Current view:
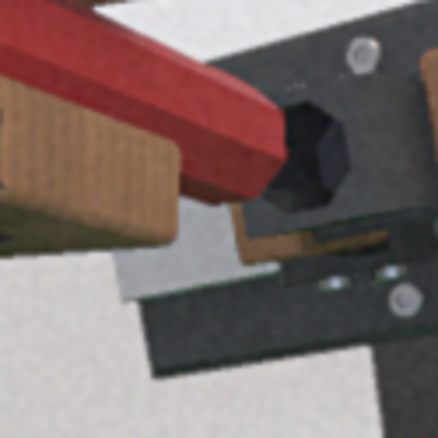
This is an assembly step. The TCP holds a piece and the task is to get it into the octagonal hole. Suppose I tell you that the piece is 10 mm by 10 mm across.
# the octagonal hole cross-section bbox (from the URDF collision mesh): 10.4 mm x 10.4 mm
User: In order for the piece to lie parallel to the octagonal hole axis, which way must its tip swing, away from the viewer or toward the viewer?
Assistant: Away
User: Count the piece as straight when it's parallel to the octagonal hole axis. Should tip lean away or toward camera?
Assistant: away
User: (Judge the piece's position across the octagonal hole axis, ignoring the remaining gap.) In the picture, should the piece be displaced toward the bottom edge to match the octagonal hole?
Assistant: Yes
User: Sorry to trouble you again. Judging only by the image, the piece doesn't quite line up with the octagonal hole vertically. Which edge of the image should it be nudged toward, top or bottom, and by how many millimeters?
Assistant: Bottom, 1.2 mm
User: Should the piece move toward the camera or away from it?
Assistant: away
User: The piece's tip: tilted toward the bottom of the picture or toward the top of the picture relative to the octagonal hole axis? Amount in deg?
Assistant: Down, 10.5°
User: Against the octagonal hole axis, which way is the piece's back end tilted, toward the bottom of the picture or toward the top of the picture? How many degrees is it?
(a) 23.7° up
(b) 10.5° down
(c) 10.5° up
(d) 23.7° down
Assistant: c
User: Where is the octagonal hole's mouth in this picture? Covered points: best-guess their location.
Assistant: (297, 158)
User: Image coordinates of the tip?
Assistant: (230, 146)
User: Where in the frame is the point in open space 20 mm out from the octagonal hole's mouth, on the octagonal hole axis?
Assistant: (210, 161)
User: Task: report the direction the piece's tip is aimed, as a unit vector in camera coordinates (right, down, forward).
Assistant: [0.55, 0.02, 0.83]
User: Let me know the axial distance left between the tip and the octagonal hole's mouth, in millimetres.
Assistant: 18.8 mm
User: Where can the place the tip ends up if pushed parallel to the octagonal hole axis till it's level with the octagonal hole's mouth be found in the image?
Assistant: (310, 144)
